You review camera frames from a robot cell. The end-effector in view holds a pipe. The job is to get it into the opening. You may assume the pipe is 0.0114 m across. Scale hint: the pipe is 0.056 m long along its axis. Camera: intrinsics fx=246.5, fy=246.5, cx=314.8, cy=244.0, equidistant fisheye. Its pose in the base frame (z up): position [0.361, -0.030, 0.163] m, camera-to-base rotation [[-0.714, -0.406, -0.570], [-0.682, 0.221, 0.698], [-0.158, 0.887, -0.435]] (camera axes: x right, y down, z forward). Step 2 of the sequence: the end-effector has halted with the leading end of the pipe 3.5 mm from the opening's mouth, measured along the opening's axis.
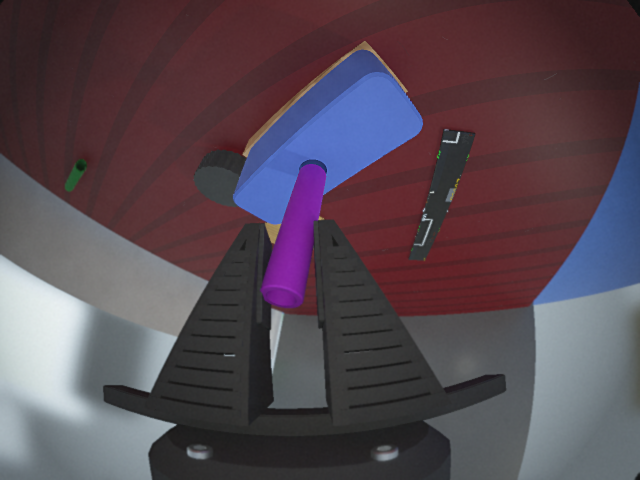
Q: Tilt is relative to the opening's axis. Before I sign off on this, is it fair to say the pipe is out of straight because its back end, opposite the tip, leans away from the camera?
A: No
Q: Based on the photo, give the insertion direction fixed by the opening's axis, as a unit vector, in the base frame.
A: [0.00, 0.18, -0.98]
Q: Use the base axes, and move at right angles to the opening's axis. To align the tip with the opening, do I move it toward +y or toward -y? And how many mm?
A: 0 mm
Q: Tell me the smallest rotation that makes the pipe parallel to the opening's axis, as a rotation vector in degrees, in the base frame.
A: [-2, -9, -2]
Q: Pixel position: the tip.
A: (312,176)
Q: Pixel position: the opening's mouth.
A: (312,170)
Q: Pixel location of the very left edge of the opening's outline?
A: (298,169)
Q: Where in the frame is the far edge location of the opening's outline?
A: (312,180)
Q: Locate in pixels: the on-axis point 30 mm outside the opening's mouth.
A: (309,227)
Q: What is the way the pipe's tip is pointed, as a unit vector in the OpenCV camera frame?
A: [0.13, -0.74, 0.66]
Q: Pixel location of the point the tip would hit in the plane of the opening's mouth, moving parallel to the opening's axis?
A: (312,170)
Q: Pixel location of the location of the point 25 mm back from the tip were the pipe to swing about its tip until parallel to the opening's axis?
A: (309,223)
